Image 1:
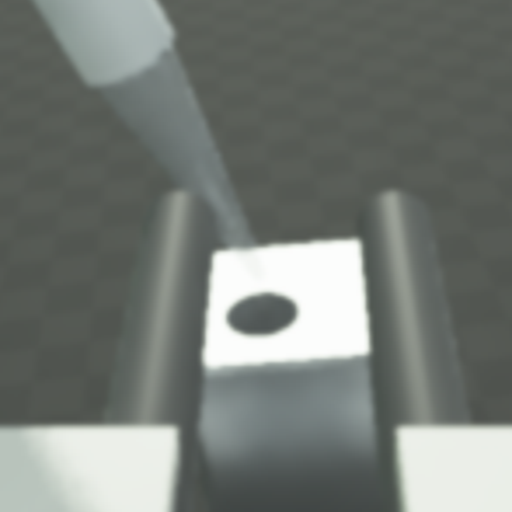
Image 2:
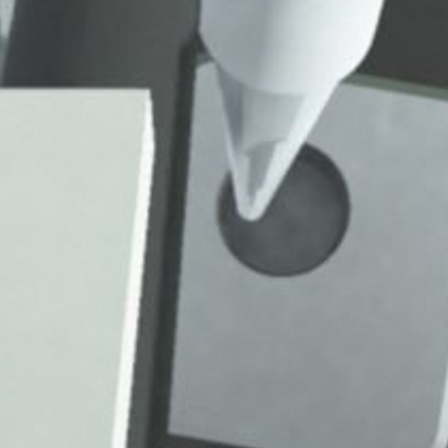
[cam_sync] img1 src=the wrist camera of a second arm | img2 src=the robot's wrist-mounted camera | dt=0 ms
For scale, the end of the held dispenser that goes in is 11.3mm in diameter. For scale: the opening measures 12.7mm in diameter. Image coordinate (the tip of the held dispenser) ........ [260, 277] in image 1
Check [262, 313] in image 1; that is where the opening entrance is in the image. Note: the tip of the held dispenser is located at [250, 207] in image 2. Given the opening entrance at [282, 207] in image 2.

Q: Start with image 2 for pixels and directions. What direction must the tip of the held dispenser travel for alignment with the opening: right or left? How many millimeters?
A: Right, 3 mm
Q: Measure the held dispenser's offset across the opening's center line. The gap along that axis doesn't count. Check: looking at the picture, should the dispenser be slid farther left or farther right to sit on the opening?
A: Farther right
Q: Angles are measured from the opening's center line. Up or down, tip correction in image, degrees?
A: Up 19°
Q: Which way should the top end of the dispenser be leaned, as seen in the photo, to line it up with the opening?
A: Left
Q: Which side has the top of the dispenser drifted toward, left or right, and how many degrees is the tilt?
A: Right, 5°
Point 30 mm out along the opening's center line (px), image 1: [240, 148]
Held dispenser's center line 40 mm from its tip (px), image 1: [125, 51]
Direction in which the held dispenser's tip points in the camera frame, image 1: [0.43, 0.74, 0.53]
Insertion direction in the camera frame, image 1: [0.09, 0.80, 0.59]
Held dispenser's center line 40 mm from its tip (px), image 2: [287, 6]
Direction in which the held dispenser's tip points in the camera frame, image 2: [-0.10, 0.54, 0.84]
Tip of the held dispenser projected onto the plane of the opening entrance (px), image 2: [252, 209]
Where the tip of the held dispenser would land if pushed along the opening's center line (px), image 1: [266, 324]
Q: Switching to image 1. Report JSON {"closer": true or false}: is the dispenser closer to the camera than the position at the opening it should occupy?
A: {"closer": true}
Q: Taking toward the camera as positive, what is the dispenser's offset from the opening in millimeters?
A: 3 mm
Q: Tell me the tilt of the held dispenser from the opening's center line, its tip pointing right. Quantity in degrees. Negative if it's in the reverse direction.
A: 20
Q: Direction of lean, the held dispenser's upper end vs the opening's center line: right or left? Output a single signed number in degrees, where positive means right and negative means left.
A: -20
